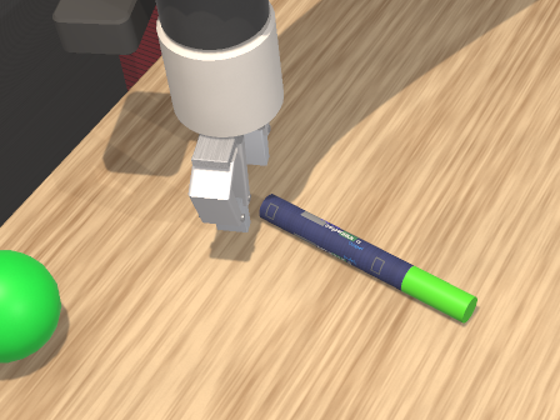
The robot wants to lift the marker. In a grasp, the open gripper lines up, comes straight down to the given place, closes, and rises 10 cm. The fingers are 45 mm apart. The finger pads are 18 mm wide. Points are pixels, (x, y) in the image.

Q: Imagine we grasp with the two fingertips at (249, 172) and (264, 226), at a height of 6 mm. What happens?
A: A finger hits the marker on the way in.
